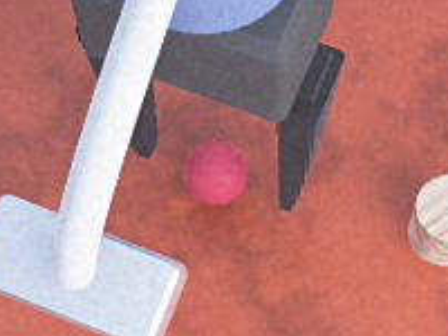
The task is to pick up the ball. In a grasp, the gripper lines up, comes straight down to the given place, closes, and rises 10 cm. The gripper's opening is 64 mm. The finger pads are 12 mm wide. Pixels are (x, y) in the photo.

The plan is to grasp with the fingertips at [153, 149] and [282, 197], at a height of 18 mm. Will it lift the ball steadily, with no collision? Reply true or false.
true
